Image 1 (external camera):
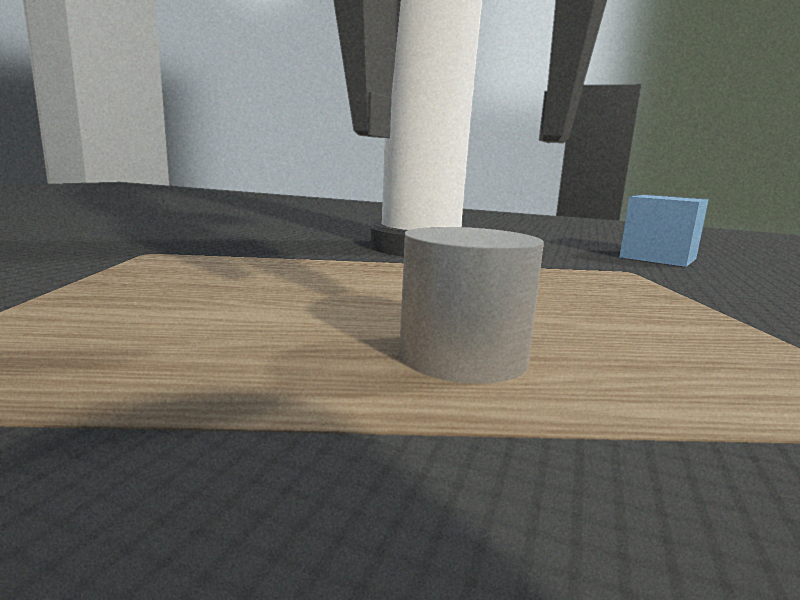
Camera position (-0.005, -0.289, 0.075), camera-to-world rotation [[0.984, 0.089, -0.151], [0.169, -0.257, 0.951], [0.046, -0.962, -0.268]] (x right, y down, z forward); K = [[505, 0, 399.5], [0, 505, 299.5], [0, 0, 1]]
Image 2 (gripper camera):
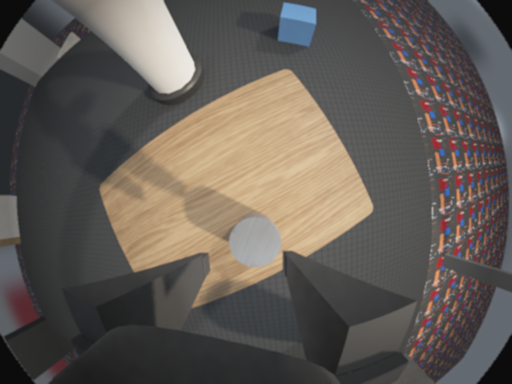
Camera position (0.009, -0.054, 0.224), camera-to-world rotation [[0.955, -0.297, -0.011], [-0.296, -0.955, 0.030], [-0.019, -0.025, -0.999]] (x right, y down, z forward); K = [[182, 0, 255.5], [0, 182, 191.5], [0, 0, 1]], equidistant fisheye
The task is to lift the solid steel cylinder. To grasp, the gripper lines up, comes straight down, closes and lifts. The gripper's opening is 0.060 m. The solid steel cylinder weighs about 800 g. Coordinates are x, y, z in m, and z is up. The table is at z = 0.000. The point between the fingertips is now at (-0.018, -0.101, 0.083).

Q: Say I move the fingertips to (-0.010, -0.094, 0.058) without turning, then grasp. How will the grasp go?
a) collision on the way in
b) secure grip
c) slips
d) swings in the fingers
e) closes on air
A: e

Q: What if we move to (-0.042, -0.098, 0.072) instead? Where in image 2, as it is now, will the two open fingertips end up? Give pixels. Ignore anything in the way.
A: (188, 260) and (252, 261)

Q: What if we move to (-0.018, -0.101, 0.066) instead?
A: (214, 255) and (280, 253)

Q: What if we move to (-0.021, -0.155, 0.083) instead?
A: (227, 313) and (293, 311)

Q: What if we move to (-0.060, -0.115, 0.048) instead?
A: (188, 270) and (242, 271)

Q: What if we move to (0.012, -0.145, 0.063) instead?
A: (259, 286) and (319, 281)

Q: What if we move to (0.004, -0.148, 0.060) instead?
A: (252, 289) and (312, 285)

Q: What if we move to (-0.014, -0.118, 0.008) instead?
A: (232, 252) and (281, 250)

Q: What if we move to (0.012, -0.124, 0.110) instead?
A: (249, 293) and (332, 285)
